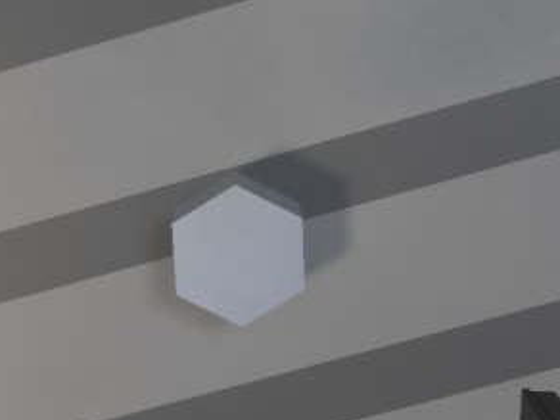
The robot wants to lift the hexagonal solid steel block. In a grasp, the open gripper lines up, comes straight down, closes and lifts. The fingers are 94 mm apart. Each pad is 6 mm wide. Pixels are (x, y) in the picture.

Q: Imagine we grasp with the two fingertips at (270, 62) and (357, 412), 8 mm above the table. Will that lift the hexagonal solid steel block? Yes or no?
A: No
